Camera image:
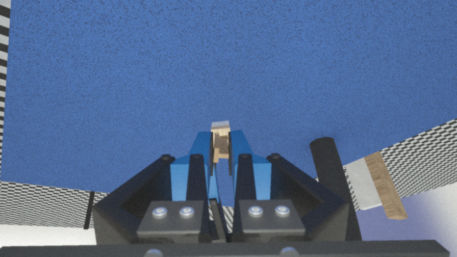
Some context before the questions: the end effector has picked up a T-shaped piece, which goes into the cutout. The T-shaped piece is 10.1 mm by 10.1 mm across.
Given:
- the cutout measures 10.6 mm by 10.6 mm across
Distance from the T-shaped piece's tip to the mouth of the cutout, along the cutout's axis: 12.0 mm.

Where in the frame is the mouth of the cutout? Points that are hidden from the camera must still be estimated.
[221, 137]

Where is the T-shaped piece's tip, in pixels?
[220, 140]

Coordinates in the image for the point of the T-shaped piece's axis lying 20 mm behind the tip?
[221, 148]

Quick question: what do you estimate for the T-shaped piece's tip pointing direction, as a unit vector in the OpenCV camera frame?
[-0.03, -0.25, 0.97]

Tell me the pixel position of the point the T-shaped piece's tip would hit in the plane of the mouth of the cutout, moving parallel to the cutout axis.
[220, 136]

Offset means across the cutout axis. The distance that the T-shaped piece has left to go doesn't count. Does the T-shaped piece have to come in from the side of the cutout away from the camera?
No

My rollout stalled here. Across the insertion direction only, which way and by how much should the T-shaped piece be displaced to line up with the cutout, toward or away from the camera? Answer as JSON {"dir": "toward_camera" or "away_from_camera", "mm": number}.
{"dir": "away_from_camera", "mm": 1.5}

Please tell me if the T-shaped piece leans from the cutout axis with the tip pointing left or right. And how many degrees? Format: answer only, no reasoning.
0.8 degrees left

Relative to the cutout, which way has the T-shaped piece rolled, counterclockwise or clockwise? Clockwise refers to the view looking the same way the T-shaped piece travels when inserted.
clockwise
